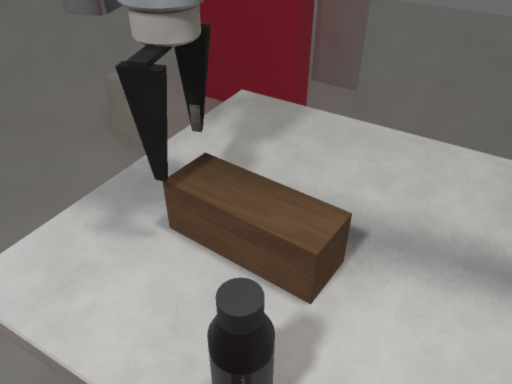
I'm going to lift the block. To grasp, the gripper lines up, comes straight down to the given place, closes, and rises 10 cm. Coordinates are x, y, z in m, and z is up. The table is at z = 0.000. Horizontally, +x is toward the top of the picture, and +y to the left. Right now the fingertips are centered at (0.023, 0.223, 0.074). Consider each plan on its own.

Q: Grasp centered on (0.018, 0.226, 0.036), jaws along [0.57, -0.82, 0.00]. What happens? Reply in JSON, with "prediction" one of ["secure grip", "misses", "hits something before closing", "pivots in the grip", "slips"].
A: {"prediction": "slips"}

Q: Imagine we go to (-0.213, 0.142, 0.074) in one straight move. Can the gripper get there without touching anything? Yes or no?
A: No

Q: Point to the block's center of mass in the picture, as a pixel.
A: (252, 221)

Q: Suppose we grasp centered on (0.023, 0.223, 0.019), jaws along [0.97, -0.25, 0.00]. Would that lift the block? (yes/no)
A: no

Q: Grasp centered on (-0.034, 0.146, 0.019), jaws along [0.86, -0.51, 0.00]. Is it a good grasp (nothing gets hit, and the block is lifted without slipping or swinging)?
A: Yes.

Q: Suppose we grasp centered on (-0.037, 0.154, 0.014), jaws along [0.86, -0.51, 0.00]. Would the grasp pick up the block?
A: Yes

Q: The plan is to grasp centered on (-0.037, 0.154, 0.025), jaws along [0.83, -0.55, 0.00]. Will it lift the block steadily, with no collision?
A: Yes.

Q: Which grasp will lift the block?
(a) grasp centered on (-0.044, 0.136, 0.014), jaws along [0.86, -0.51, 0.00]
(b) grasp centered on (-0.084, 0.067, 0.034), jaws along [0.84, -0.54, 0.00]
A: (a)

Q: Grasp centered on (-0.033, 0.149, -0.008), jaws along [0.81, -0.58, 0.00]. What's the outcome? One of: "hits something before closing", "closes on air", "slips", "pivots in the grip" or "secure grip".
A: hits something before closing

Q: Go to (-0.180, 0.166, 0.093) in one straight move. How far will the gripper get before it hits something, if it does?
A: All the way

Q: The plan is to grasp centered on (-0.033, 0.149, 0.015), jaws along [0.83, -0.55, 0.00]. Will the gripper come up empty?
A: No.

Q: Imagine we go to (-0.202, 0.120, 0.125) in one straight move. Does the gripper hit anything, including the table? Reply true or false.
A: true

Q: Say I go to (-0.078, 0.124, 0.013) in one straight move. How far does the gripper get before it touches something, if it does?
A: About 0.067 m

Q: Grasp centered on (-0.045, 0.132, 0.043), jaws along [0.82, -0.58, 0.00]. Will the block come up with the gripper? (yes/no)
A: yes
